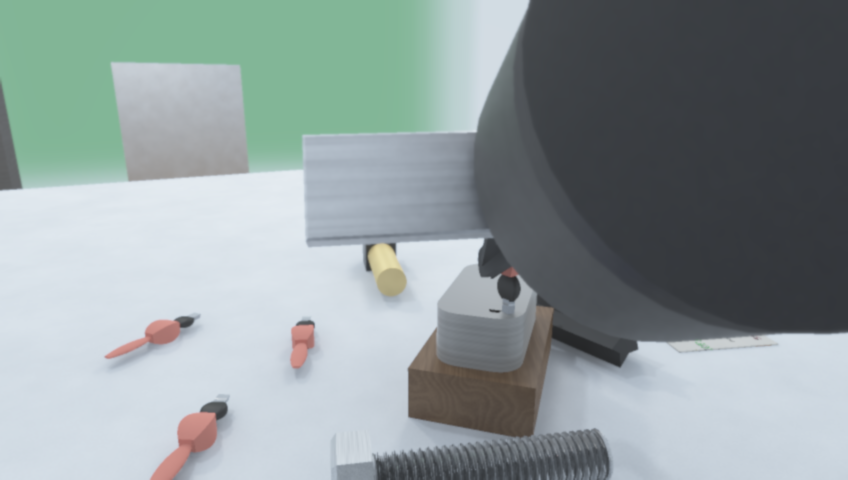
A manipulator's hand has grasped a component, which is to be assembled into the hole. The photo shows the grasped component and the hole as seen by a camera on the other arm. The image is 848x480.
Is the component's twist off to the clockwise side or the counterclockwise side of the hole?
clockwise
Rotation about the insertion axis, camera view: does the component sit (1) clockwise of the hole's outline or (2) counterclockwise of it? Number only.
1
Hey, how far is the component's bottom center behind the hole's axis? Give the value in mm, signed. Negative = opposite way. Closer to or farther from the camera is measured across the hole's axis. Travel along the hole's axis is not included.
-0.9
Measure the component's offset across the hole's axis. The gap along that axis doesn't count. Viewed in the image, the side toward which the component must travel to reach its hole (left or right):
Left
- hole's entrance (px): [494, 311]
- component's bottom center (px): [507, 312]
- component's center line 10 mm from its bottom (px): [508, 286]
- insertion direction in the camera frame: [0.00, 0.96, 0.27]
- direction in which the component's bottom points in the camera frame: [-0.02, 0.97, 0.22]
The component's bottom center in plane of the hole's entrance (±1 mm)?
yes
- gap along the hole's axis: 0.2 mm
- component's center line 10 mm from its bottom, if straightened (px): [508, 286]
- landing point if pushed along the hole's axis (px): [507, 312]
